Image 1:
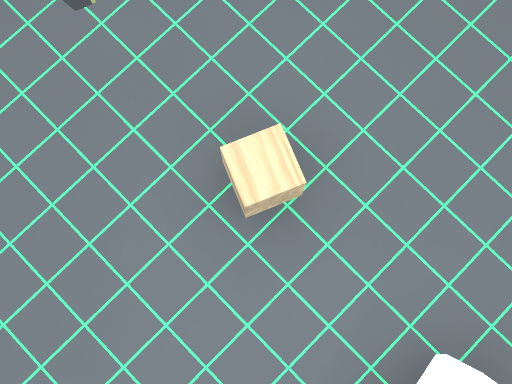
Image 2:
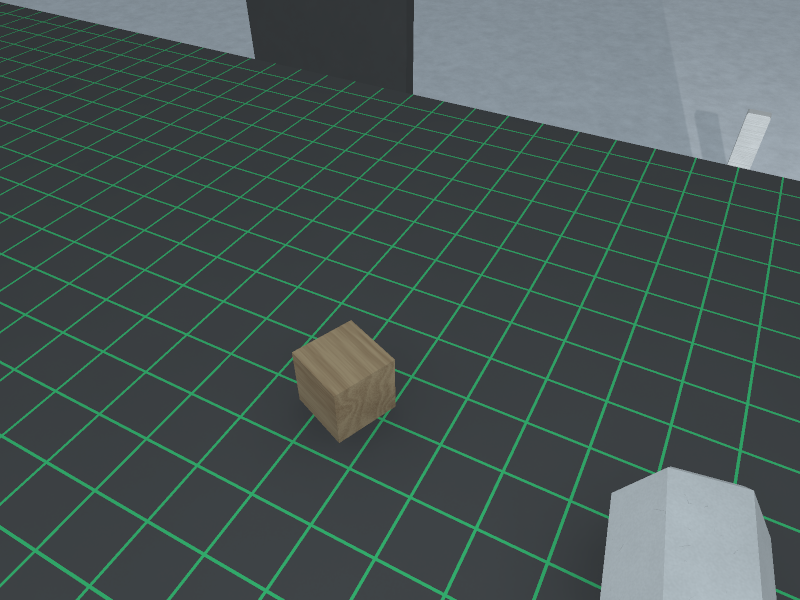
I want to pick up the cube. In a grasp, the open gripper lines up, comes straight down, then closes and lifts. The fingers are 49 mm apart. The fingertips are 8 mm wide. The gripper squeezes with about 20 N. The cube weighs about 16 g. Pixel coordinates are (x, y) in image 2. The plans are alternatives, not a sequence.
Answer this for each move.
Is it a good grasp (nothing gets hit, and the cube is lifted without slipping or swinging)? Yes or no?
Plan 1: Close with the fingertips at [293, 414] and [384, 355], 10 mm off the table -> Yes
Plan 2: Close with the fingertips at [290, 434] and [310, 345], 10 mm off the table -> No
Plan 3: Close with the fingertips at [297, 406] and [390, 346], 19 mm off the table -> Yes
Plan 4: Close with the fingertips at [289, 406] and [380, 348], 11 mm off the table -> Yes
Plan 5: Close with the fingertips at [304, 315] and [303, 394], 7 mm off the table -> No
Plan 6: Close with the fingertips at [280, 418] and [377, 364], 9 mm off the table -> Yes
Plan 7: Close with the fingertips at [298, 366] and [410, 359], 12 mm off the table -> No
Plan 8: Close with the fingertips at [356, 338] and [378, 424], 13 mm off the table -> Yes
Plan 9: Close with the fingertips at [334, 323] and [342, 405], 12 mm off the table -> No
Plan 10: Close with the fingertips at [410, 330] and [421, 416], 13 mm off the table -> No
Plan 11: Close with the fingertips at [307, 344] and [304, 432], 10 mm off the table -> No
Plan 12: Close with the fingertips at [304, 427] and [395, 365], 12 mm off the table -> Yes
